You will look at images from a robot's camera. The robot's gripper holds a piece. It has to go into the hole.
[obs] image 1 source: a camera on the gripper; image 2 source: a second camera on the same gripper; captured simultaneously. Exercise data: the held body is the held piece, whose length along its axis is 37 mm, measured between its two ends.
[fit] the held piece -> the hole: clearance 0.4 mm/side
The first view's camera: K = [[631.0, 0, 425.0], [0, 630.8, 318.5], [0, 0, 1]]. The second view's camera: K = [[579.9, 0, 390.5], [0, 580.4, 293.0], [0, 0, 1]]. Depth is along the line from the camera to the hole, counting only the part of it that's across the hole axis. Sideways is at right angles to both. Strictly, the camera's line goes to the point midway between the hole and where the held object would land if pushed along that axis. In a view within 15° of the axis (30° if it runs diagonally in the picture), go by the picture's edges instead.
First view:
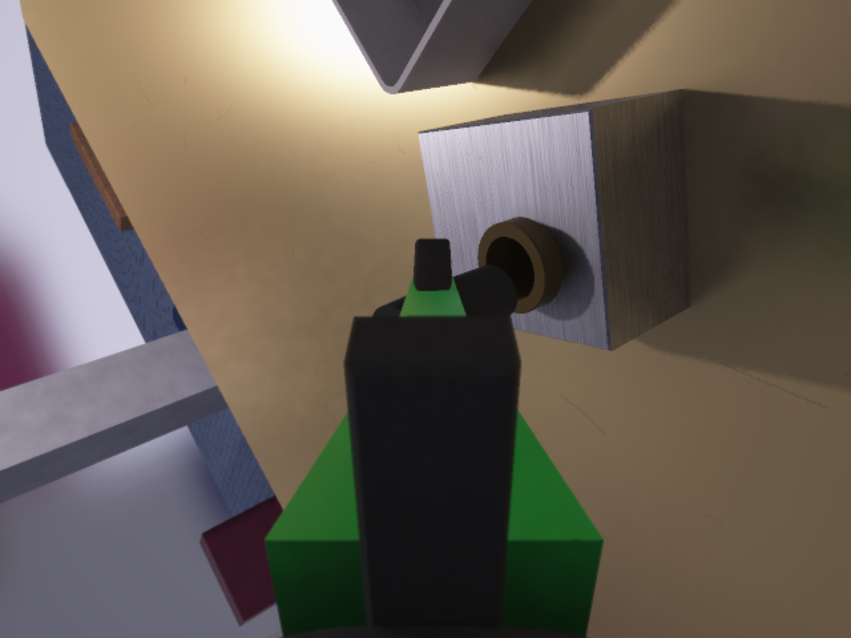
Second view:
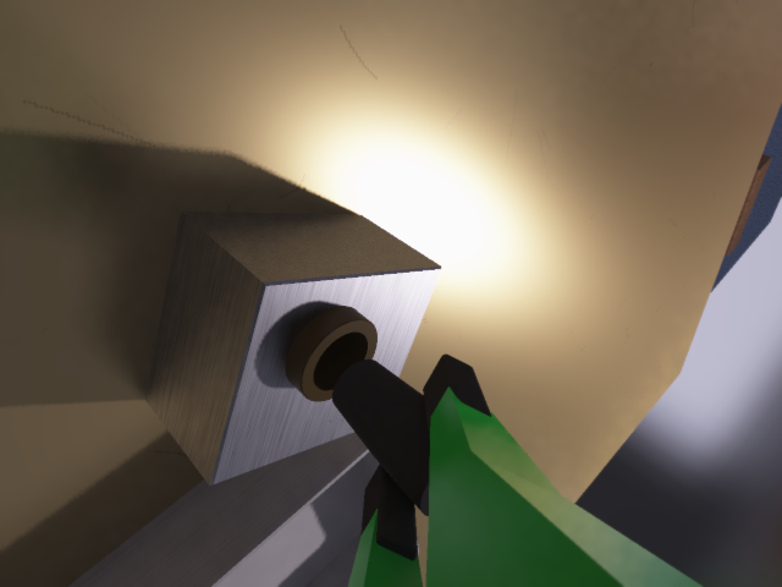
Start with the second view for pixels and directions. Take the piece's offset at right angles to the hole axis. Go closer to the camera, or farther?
Farther.
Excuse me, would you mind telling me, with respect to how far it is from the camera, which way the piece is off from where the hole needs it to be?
Too near the camera
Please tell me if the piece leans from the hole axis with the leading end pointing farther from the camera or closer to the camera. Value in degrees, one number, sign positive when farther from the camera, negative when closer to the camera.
6
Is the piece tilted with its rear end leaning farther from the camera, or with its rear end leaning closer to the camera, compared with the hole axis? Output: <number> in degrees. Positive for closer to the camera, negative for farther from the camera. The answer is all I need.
6
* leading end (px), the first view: (494, 291)
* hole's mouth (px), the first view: (509, 269)
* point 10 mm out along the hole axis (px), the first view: (484, 278)
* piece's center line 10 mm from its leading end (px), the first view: (470, 304)
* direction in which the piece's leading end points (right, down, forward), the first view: [0.70, -0.37, 0.61]
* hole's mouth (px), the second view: (341, 361)
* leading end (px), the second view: (357, 384)
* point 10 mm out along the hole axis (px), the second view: (365, 382)
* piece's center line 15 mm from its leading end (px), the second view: (393, 420)
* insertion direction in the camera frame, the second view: [-0.68, -0.49, 0.55]
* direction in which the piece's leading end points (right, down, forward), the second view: [-0.62, -0.46, 0.64]
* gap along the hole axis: 12 mm
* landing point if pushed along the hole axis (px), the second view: (327, 358)
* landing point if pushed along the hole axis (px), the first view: (525, 279)
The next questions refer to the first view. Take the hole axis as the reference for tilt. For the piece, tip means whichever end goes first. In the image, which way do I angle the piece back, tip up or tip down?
Tip down
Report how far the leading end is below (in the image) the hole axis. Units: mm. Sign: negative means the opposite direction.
4
